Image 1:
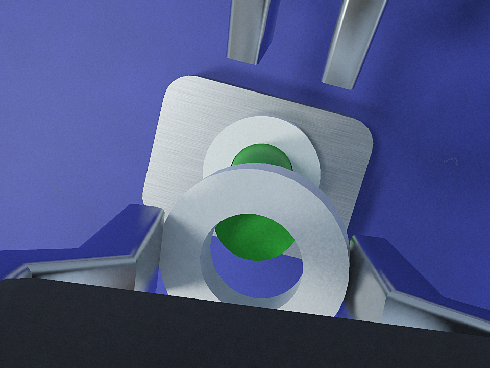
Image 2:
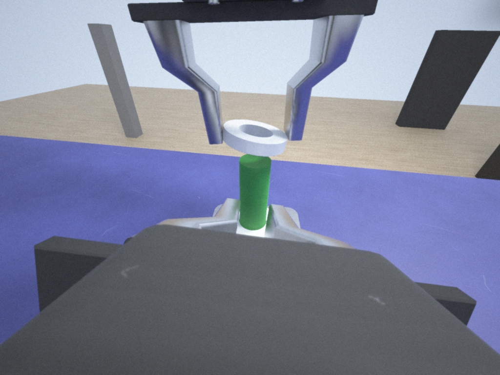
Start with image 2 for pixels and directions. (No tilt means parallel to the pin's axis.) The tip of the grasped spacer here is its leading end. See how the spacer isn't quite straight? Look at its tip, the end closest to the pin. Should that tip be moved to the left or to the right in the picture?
Right
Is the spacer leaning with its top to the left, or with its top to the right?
Top to the right
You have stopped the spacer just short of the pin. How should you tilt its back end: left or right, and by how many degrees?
Left, 9.4°
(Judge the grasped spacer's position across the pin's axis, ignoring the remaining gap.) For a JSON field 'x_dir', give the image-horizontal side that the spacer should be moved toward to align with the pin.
right
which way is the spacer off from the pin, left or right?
left
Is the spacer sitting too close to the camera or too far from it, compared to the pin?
Too far
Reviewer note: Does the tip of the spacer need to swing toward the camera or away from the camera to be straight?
The tip needs to swing 2.0° away from the camera.
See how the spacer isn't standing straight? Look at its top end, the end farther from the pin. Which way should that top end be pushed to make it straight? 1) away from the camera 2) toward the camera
2
